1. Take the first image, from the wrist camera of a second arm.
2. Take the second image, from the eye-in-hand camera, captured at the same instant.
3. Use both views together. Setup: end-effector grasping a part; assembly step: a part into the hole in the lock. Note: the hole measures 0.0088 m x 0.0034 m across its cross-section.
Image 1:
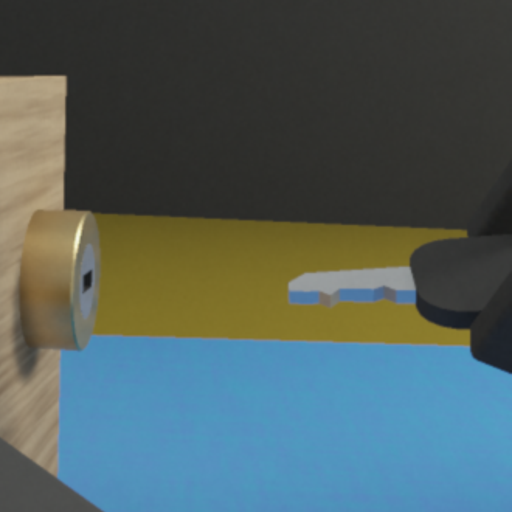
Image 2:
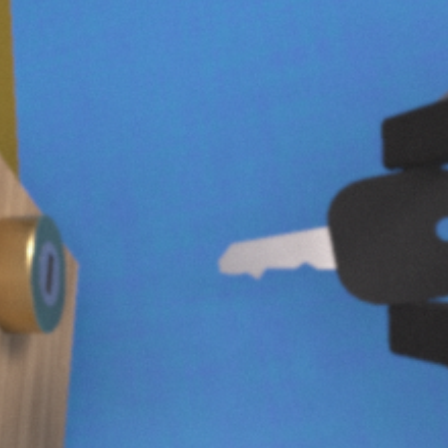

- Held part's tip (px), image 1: (288, 293)
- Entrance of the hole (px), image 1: (87, 281)
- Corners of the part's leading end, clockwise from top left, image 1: (288, 283), (289, 290), (289, 303), (288, 295)
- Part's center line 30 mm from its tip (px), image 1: (477, 281)
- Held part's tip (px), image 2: (220, 266)
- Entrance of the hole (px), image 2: (49, 273)
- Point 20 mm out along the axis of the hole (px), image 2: (143, 271)
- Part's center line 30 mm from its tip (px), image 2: (393, 238)
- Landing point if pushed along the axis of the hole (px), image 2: (50, 271)
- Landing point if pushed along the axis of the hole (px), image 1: (87, 284)

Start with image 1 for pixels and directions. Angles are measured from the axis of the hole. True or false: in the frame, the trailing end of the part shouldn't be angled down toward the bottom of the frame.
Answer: False

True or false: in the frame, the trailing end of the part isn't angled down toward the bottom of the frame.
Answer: True

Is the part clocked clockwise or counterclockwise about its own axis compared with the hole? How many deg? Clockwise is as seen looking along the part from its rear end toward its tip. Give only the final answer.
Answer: Counterclockwise, 23.4°

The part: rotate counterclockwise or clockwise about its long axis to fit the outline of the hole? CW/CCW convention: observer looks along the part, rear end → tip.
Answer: Clockwise

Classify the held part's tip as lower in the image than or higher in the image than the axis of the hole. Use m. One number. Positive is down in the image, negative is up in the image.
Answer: 0.0005

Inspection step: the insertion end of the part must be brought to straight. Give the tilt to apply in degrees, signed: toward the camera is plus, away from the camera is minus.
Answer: -5.4°

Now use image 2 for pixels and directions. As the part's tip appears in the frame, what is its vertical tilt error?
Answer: Tip tilted down

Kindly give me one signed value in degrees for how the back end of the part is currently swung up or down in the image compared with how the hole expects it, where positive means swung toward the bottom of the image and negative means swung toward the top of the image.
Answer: -8.0°

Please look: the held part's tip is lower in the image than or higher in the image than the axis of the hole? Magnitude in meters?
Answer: Higher, 0.0005 m
